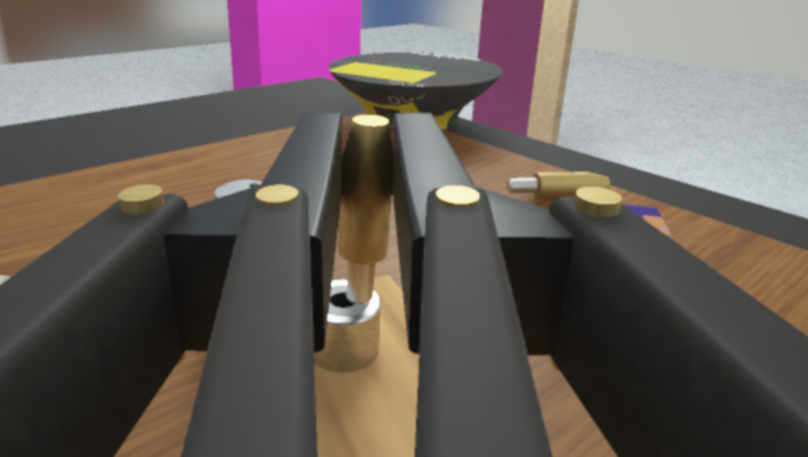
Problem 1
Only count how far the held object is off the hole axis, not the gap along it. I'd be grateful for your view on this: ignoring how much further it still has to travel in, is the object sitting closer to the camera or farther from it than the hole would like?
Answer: closer
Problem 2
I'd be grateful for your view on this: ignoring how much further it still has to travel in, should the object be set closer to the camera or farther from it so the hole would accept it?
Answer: farther
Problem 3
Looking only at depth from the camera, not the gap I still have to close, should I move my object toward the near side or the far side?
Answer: Toward the far side.
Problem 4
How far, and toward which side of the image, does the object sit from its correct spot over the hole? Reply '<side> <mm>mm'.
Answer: right 3.4mm
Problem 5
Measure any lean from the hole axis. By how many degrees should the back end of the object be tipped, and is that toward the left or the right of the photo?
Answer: 2°, toward the left.
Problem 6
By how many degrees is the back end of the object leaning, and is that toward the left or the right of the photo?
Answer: 2°, toward the right.
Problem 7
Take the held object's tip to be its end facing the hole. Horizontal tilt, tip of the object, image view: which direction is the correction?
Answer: Right
